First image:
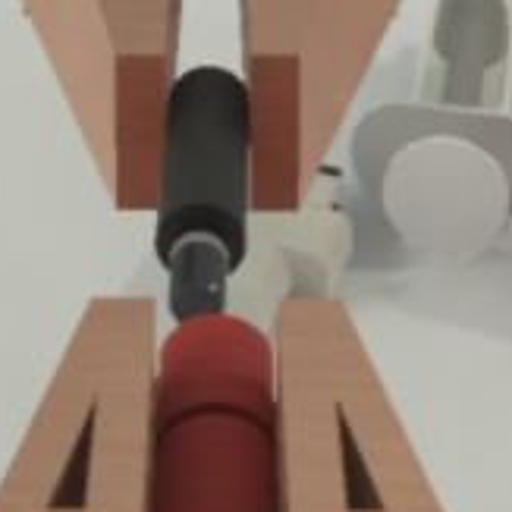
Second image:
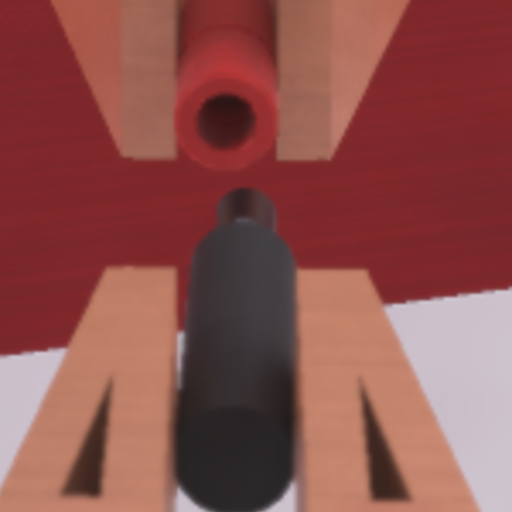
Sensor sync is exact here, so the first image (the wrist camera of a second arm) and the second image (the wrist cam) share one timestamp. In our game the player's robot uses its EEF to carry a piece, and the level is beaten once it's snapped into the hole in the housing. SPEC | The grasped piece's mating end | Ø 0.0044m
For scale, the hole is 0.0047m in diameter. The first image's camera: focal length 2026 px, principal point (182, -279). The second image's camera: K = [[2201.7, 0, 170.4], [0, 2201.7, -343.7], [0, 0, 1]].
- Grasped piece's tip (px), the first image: (196, 308)
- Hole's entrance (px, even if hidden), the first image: (216, 358)
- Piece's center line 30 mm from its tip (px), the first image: (208, 110)
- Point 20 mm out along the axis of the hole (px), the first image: (216, 197)
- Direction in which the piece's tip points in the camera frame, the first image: [-0.04, 0.31, -0.95]
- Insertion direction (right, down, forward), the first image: [-0.02, 0.35, -0.94]
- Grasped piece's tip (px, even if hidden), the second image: (245, 211)
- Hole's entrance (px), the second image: (226, 123)
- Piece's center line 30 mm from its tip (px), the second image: (234, 446)
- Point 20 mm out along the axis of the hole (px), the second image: (224, 239)
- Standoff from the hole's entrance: 9.5 mm
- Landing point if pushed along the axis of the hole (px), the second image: (245, 158)
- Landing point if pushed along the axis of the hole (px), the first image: (194, 391)

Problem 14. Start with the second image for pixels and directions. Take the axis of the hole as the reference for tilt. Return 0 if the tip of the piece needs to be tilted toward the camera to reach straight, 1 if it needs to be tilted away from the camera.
1

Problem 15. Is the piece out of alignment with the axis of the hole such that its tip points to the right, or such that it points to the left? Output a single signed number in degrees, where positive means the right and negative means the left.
2

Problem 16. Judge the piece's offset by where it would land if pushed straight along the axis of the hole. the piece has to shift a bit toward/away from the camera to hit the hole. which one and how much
toward, 2.8 mm

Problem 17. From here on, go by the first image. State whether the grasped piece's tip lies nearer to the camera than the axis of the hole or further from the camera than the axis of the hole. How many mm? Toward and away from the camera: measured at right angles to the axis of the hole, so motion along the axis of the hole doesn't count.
Further, 2.8 mm

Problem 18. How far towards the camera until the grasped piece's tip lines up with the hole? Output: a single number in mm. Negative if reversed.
2.8
